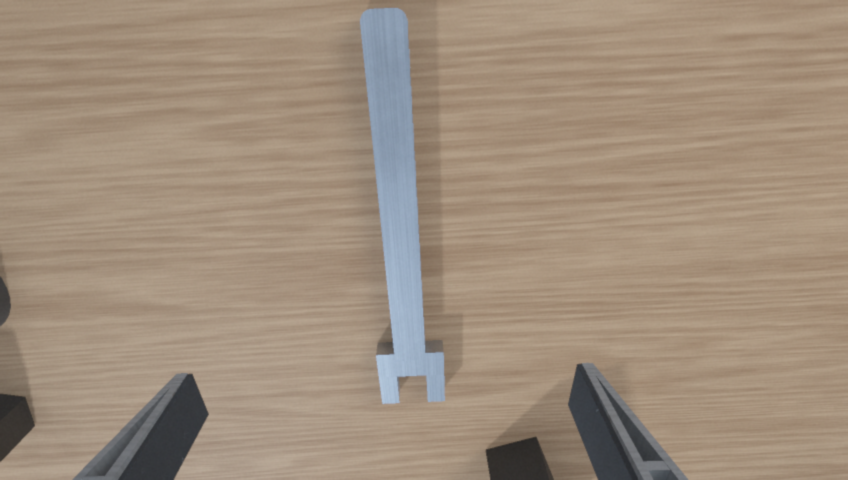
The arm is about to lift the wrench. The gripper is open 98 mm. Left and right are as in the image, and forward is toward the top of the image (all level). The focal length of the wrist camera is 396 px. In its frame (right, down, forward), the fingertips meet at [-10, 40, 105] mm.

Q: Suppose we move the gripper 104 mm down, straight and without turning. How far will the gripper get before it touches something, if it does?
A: All the way
